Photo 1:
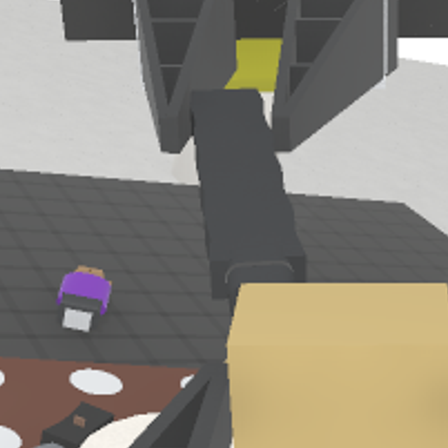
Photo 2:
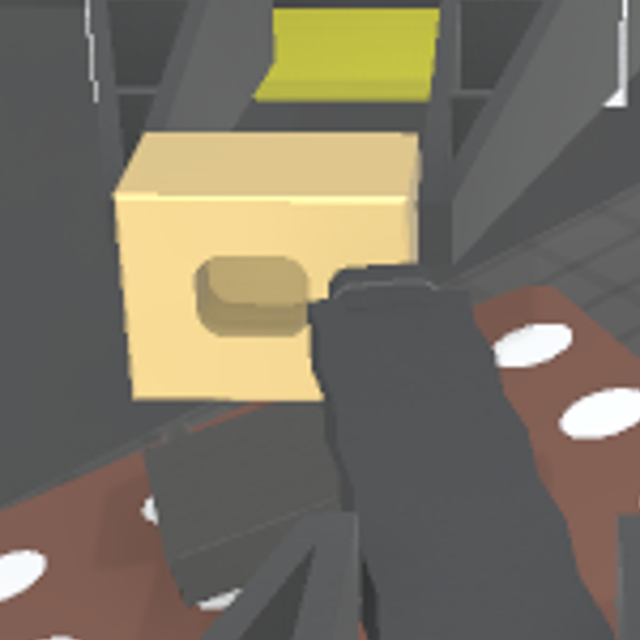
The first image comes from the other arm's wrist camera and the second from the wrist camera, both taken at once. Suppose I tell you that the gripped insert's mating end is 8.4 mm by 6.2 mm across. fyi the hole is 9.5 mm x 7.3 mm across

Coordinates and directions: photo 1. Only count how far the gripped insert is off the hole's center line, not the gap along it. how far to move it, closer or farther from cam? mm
farther, 1.3 mm
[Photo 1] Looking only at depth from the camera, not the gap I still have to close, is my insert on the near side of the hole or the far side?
It's on the near side.
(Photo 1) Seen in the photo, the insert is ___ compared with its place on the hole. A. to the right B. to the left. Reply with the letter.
B
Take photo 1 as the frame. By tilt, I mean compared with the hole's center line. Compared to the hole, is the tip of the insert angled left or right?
Right.
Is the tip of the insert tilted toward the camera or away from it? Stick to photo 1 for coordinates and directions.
away
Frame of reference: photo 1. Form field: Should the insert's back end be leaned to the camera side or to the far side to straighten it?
The back end should be leaned 3° to the far side.
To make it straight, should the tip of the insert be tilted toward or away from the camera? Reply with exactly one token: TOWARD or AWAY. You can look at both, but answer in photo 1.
TOWARD
